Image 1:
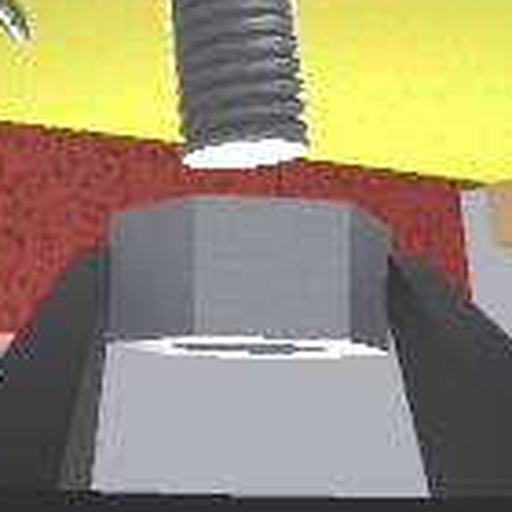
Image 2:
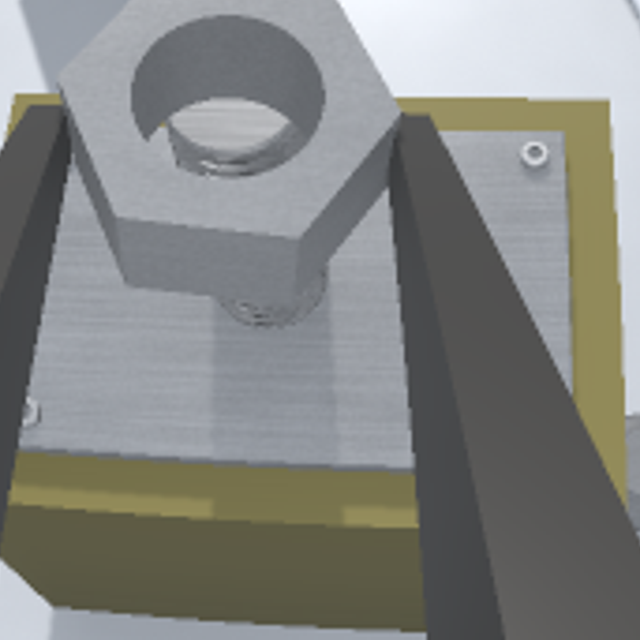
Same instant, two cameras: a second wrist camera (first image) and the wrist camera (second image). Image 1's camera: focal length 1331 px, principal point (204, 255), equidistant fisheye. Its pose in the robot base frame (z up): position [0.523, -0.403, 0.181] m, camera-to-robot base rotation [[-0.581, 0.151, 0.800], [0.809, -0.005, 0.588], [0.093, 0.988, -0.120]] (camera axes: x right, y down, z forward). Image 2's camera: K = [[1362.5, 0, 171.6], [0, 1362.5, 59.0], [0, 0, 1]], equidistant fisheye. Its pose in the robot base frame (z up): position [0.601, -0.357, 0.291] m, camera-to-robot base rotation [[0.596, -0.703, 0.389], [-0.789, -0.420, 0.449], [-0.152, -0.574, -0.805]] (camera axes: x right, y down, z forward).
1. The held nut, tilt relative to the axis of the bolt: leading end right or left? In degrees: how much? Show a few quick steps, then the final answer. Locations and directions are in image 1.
Leading end at (252, 218)
10 mm back along its center line: (250, 294)
If it were straight, that would be at (259, 294)
The difference has a component of 9.1 px left
At about 7.74 px/mm, that's 9.1 / 7.74 = 1.2 mm
Its rear end leans asin(1.2 / 10) = 7° that way, so its leading end points right
So: right, 7°

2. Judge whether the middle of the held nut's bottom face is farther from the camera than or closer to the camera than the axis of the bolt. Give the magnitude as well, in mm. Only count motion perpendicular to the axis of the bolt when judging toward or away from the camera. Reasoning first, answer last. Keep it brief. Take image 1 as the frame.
Image 1: leading end at (252, 218), bolt at (245, 155)
Image 2: leading end at (227, 172), bolt at (232, 91)
Let g be the gap along the axis, d the offset away from image 1's camera, and s the offset to the right in image 1
s ≈ 0.1 mm
In image 1 it looks 8.2 mm out along the axis: 0.98 g + 0.19 d = 8.2
In image 2 it looks -9.2 mm out along the axis: 0.57 g + 0.82 d + 0.1 s = -9.2
Solving: g = 12.2 mm, d = -19.7 mm
So: closer, 19.7 mm

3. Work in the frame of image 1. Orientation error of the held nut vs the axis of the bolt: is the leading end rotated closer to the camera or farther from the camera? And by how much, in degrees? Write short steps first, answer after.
If it were straight, the held nut would be seen about 82° from end-on
It's seen about 80° from end-on
Its rear end leans 82 - 80 = 2° closer to the camera, so its leading end points farther from the camera
So: farther, 2°

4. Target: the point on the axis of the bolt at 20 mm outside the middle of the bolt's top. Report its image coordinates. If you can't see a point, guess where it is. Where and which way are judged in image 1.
(258, 291)

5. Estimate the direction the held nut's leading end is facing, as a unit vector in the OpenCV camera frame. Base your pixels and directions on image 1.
[0.03, -0.99, 0.14]

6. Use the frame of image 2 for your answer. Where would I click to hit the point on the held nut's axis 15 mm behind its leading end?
(227, 103)

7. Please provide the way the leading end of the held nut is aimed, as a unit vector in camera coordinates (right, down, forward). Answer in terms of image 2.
[0.03, 0.56, 0.83]

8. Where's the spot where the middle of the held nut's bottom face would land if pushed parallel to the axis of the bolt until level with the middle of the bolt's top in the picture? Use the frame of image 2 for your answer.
(239, 222)

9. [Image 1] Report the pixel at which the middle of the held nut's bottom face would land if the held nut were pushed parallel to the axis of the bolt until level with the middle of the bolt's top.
(243, 126)

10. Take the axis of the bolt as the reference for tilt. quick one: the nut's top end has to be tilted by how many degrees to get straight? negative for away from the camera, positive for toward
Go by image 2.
-2°

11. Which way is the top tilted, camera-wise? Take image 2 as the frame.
Toward the camera.

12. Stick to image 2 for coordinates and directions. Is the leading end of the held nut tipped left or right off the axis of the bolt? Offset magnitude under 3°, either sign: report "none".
left

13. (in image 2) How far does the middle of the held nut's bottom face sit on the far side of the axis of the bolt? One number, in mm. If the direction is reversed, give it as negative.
-19.5

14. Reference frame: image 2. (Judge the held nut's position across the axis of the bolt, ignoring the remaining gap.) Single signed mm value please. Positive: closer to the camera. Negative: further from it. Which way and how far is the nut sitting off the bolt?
19.5
